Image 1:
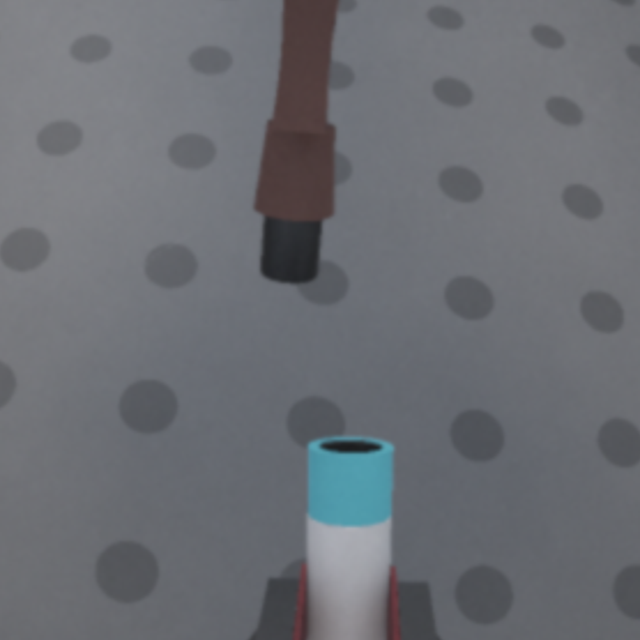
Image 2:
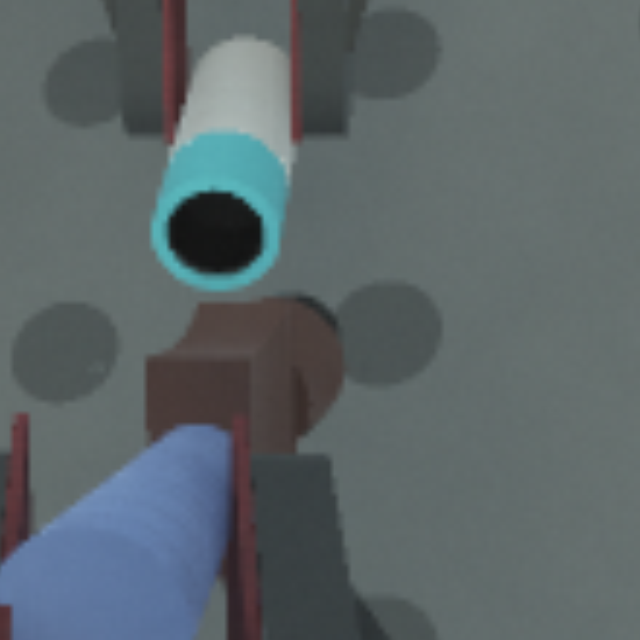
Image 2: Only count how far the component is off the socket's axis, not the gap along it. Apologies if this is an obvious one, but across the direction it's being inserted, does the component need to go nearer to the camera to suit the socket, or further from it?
further
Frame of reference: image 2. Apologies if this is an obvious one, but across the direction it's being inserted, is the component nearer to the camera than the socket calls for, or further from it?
nearer
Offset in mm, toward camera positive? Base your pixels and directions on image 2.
4.4 mm
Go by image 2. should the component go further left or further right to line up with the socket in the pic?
further left
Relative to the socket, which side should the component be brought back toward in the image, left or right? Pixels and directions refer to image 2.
Left
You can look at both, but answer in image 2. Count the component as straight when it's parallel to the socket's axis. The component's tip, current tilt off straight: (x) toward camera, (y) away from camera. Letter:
y
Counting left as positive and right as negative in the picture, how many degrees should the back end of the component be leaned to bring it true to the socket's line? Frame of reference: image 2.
-8°
